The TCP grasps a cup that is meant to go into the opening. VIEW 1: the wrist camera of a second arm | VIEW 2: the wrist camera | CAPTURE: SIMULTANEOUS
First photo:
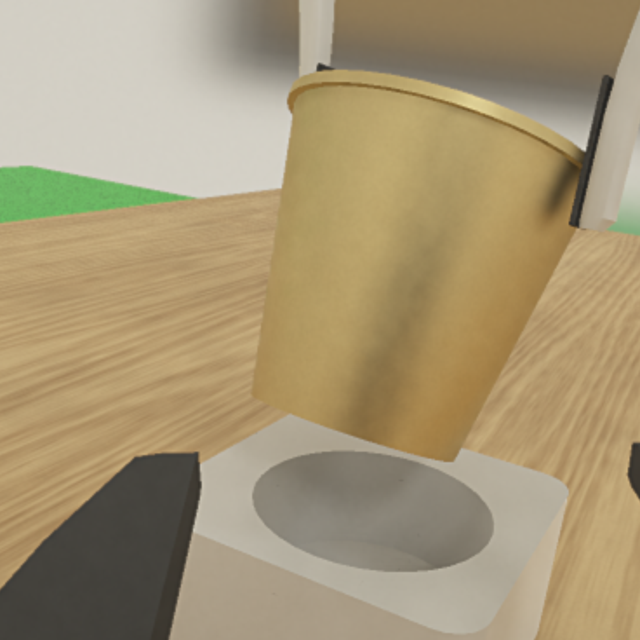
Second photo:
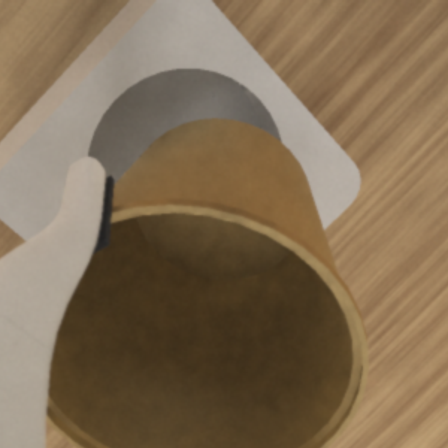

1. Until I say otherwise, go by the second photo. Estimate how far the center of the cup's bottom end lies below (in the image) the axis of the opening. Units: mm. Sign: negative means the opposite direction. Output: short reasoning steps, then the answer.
Leading end at x=220, y=205, opening at x=187, y=172
Gap along the axis ≈ 14.5 mm
Pushed straight in, it lands at x=208, y=187
Its miss has a component of 16.1 px toward the bottom of the picture
Scale that way ≈ 4.24 px/mm
Offset = 16.1 / 4.24 = 3.8 mm
Answer: 3.8

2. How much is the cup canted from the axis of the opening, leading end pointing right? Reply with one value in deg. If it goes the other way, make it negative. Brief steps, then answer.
Leading end at x=220, y=205
50 mm back along its center line: x=190, y=345
If it were straight, that would be at x=278, y=288
The difference has a component of 83.4 px left
At about 5.72 px/mm, that's 83.4 / 5.72 = 14.6 mm
Its tail end leans asin(14.6 / 50) = 17° that way, so its leading end points right
Answer: 17

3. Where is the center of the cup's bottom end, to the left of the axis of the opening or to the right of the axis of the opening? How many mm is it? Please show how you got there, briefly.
Leading end at x=220, y=205, opening at x=187, y=172
Gap along the axis ≈ 14.5 mm
Pushed straight in, it lands at x=208, y=187
Its miss has a component of 20.2 px right
Scale that way ≈ 4.23 px/mm
Offset = 20.2 / 4.23 = 4.8 mm
Answer: 4.8 mm right

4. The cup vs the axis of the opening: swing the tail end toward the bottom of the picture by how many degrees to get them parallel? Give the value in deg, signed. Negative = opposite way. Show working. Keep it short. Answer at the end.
Leading end at x=220, y=205
50 mm back along its center line: x=190, y=345
If it were straight, that would be at x=278, y=288
The difference has a component of 57.9 px toward the bottom of the picture
At about 5.35 px/mm, that's 57.9 / 5.35 = 10.8 mm
Its tail end leans asin(10.8 / 50) = 12° that way, so its leading end points toward the top of the picture
Answer: -12
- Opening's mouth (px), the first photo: x=373, y=503
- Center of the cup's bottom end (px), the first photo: x=352, y=426
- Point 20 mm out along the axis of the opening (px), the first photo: x=387, y=406
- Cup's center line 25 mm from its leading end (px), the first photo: x=393, y=300
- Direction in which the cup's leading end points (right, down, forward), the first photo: [-0.31, 0.95, 0.00]
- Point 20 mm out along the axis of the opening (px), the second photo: x=203, y=196
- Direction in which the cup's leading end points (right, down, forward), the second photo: [0.10, -0.63, 0.77]
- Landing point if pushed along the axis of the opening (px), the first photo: x=343, y=495
